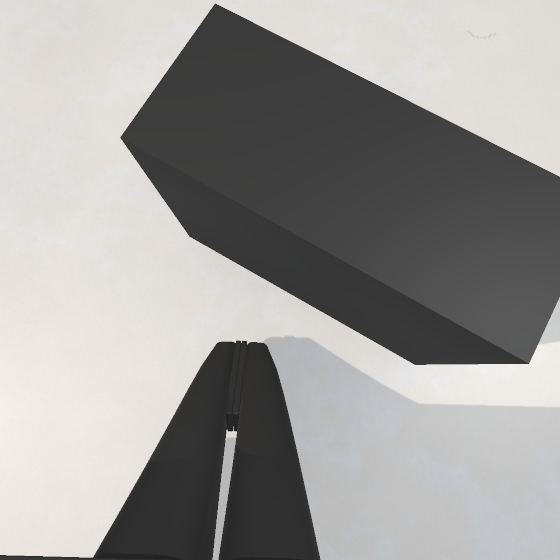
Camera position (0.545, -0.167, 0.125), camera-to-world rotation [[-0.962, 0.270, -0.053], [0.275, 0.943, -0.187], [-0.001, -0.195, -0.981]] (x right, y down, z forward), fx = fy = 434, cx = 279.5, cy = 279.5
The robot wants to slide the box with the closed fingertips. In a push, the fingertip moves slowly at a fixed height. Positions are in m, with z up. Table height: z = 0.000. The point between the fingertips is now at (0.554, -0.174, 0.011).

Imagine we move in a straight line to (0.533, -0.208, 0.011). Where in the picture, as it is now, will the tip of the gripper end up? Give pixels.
(283, 209)

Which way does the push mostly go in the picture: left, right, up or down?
up

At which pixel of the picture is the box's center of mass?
(336, 223)

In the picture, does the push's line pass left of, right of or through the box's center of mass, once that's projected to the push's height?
Left of it

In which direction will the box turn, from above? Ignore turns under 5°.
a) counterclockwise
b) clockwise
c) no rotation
b

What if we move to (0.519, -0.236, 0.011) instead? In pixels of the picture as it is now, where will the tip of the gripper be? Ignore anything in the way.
(302, 107)

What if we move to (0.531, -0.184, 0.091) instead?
(387, 133)
